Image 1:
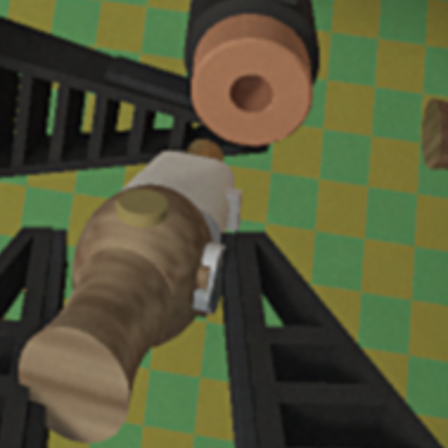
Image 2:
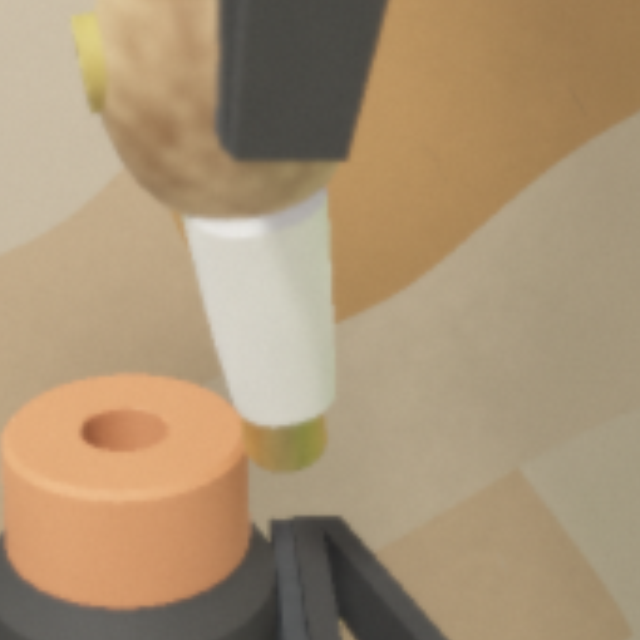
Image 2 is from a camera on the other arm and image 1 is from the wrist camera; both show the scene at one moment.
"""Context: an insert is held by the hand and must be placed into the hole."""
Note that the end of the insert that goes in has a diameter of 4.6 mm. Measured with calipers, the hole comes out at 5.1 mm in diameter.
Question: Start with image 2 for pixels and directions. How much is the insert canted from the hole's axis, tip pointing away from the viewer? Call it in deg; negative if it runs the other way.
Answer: 14
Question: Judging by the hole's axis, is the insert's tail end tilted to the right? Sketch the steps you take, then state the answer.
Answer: Tip at (286, 443)
10 mm back along its center line: (262, 294)
If it were straight, that would be at (283, 270)
The difference has a component of 24.2 px to the left
At about 18.83 px/mm, that's 24.2 / 18.83 = 1.3 mm
Its tail end leans asin(1.3 / 10) = 7° that way, so its tip points to the right
Answer: No
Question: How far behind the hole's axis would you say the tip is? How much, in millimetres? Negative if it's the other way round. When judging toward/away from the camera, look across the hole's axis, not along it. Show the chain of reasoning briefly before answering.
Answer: Image 2: tip at (286, 443), hole at (124, 428)
Image 1: tip at (205, 157), hole at (251, 94)
Let g be the gap along the axis, d the offset away from image 2's camera, and s the offset to the right in image 2
s ≈ 9.1 mm
In image 2 it looks -1.1 mm out along the axis: 0.88 g + 0.47 d - 0.03 s = -1.1
In image 1 it looks -5.6 mm across the axis (right is positive): 0.98 d - 0.22 s = -5.6
Solving: g = 1.0 mm, d = -3.7 mm
Answer: -3.7
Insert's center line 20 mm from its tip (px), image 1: (156, 242)
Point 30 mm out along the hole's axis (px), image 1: (253, 282)
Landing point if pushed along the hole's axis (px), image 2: (286, 460)
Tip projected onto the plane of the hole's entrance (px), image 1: (205, 152)
